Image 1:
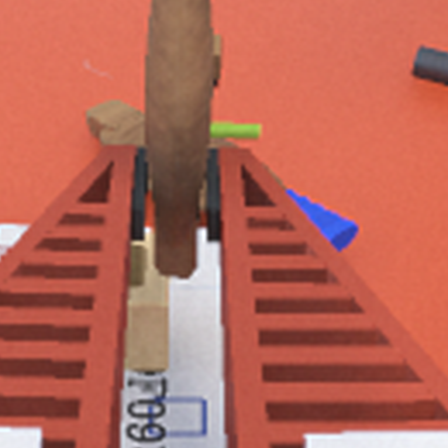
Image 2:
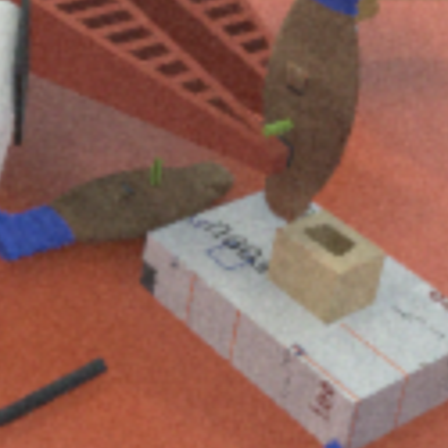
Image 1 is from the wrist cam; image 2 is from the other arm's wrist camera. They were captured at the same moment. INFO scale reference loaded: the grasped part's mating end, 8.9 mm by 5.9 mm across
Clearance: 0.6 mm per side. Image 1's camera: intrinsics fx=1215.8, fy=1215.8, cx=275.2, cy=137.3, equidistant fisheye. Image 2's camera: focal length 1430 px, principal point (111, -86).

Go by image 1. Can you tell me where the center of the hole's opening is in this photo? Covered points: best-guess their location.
(120, 265)
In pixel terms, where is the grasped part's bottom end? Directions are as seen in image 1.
(175, 264)
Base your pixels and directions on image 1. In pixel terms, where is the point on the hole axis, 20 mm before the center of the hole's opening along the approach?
(119, 144)
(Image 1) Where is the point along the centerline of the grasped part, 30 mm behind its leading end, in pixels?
(179, 68)
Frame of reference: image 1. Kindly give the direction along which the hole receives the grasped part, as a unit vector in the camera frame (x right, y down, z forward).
[-0.06, 0.85, 0.52]
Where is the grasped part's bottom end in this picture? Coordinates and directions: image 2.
(285, 213)
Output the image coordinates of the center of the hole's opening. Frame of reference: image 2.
(331, 239)
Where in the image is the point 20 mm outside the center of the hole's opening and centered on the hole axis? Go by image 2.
(349, 152)
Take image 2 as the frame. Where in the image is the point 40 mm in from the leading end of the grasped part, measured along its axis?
(322, 32)
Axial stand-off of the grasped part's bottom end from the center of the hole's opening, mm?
5 mm
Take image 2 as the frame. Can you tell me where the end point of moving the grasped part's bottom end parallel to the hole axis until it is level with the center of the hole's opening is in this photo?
(281, 234)
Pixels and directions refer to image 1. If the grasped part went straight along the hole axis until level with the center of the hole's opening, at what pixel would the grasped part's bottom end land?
(174, 293)
